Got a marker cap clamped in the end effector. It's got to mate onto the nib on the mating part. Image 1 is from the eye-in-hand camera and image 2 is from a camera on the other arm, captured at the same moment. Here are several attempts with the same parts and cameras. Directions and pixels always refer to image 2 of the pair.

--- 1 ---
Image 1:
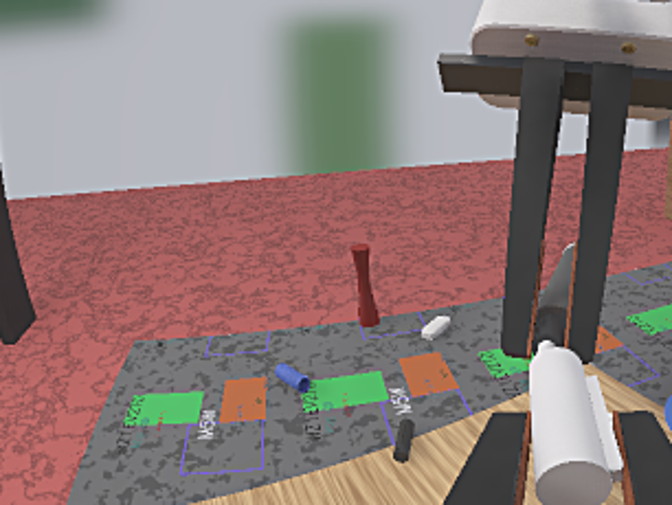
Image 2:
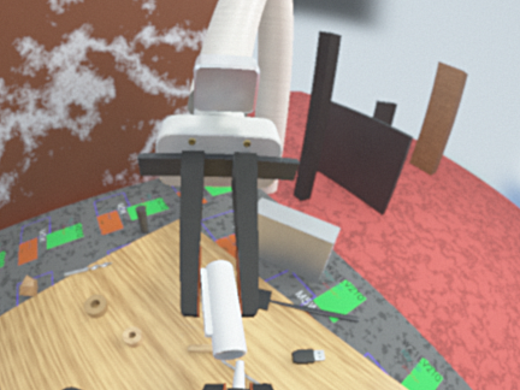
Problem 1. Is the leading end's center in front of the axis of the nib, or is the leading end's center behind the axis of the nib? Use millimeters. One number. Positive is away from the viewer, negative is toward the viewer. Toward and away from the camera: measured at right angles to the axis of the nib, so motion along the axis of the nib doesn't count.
-0.1
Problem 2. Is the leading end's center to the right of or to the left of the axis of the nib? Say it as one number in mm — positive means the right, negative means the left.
-3.7
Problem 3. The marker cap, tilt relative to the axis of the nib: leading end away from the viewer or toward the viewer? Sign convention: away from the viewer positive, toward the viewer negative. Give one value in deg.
-5
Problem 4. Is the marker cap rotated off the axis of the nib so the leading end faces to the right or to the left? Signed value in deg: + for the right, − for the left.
11
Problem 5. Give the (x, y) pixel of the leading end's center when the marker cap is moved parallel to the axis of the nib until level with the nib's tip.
[229, 360]

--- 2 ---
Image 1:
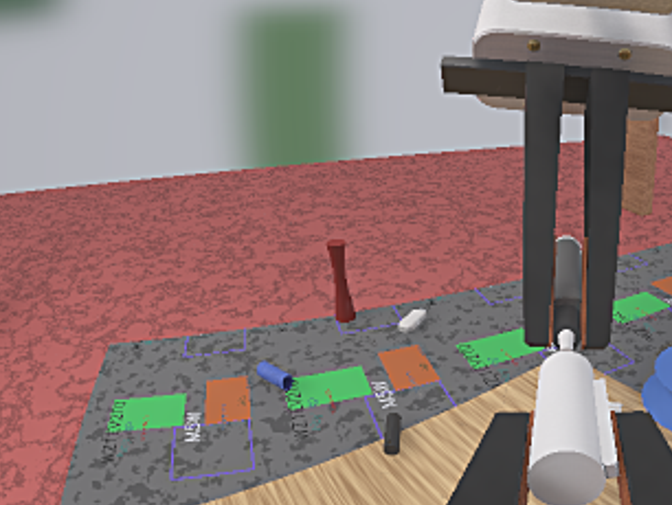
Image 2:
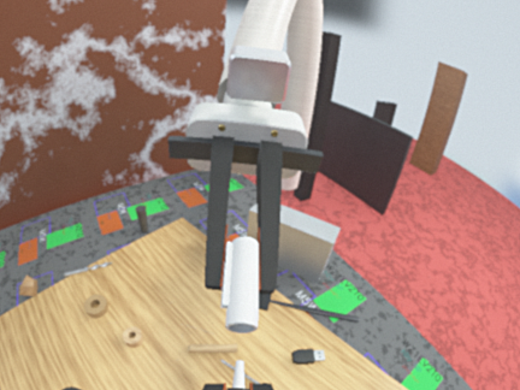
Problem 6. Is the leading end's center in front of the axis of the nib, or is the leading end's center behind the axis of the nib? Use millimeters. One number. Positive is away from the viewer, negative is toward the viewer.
0.0
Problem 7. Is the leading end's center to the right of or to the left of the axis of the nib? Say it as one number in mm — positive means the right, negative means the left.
0.0
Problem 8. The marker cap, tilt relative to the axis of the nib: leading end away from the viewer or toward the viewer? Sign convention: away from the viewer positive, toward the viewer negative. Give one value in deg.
0
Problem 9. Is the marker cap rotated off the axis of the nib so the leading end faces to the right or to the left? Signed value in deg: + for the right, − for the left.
0
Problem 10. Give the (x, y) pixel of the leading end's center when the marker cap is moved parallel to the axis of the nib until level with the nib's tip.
[239, 361]
